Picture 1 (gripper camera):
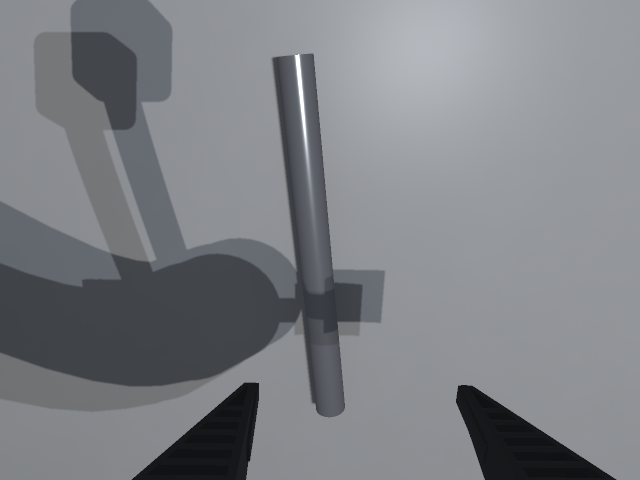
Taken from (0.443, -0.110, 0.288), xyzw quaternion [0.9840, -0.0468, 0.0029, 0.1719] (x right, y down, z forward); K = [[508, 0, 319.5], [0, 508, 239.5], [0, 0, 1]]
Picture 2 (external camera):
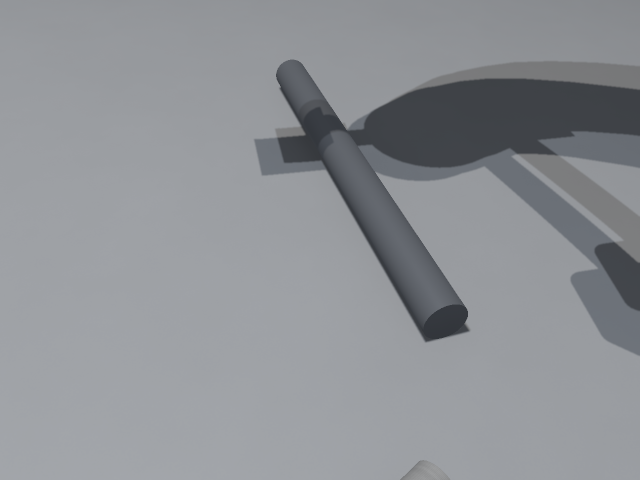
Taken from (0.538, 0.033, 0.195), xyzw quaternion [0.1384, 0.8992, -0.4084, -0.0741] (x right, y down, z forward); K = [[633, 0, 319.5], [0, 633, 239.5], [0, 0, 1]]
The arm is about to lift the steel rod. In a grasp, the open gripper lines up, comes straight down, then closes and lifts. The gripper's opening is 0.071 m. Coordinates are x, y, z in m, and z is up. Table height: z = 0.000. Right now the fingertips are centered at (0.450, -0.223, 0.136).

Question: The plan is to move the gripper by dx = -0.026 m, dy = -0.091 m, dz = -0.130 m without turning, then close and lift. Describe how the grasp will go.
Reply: It swings in the fingers, since they grip too far from its center of mass.

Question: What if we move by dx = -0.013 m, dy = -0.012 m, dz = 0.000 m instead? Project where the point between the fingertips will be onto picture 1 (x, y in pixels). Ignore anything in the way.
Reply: (326, 422)

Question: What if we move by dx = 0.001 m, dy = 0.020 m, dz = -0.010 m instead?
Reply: (353, 328)
